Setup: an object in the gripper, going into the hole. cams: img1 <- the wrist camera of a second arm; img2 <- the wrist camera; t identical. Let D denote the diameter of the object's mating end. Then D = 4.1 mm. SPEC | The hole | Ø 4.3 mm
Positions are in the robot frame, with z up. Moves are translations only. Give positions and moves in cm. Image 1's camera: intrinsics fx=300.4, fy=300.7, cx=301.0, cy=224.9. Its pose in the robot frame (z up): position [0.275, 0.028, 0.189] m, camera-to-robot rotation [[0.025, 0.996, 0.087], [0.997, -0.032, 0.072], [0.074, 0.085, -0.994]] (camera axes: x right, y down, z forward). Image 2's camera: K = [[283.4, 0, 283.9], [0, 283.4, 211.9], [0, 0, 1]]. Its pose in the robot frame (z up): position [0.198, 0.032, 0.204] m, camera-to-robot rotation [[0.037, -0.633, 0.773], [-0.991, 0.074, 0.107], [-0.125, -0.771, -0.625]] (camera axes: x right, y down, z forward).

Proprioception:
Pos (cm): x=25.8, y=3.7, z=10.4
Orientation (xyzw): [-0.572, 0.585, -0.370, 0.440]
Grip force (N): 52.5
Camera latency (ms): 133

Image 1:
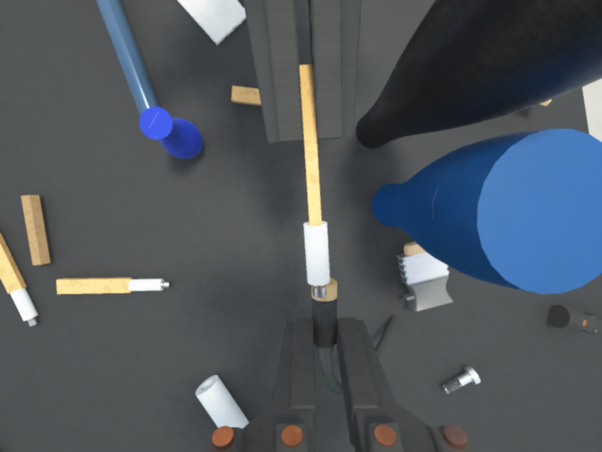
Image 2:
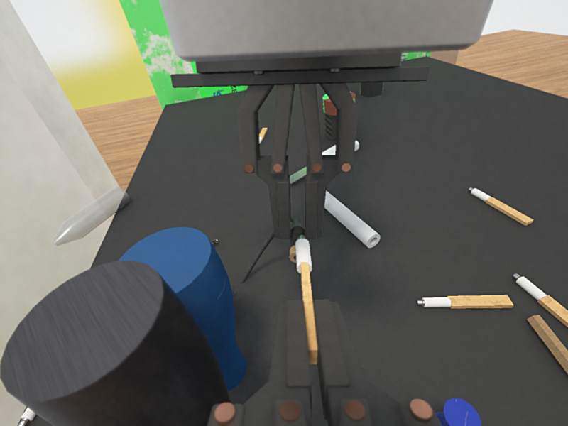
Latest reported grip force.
52.5 N
